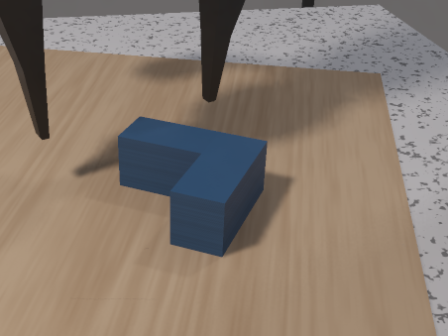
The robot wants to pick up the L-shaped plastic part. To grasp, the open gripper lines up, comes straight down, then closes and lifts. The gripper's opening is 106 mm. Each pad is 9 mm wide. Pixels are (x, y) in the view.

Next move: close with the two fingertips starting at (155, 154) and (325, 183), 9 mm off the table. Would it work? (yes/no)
no
